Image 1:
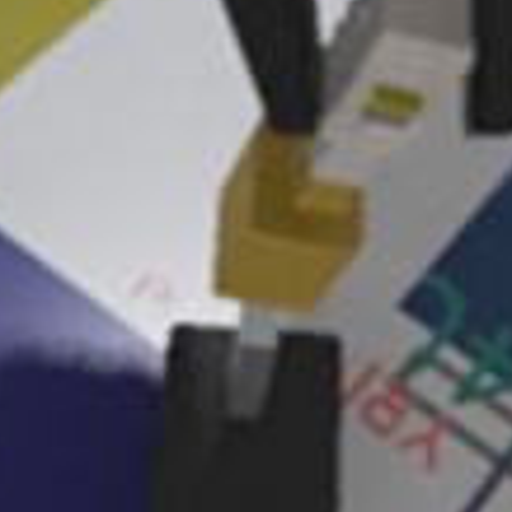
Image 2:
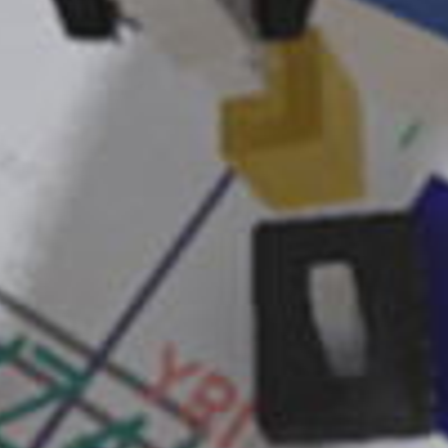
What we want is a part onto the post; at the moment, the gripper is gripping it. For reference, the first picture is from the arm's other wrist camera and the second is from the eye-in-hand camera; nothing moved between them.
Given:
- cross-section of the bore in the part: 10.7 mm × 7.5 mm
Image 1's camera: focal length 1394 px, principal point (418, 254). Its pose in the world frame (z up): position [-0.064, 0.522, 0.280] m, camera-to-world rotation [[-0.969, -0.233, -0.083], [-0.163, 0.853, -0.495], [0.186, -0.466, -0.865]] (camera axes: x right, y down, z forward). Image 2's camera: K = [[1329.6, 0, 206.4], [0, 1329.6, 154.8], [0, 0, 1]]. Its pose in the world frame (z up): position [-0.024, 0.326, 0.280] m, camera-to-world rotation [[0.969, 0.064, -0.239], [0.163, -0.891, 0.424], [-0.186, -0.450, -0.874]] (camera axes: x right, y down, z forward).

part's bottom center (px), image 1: (264, 251)
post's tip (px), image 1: (258, 320)
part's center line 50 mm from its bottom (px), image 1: (381, 71)
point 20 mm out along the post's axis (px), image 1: (269, 270)
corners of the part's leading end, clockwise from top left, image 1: (218, 187), (317, 207), (312, 316), (208, 298)
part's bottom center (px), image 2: (316, 152)
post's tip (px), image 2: (330, 290)
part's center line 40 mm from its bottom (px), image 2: (224, 30)
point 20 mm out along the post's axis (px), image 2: (318, 249)
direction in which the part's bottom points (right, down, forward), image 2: [0.38, 0.41, 0.83]
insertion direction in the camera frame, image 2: [0.19, 0.45, 0.87]
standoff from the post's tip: 41.1 mm
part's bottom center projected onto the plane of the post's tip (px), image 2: (341, 251)
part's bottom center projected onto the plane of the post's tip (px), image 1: (244, 358)
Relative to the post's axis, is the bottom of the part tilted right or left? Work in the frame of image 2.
right
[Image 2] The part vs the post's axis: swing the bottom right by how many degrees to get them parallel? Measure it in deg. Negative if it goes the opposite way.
-11
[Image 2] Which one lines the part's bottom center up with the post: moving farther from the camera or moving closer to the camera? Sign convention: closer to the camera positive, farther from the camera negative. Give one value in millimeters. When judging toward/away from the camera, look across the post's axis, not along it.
7.2
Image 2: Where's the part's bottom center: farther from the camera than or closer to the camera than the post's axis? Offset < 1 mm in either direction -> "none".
farther
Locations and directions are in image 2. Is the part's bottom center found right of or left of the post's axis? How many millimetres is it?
right, 3.7 mm
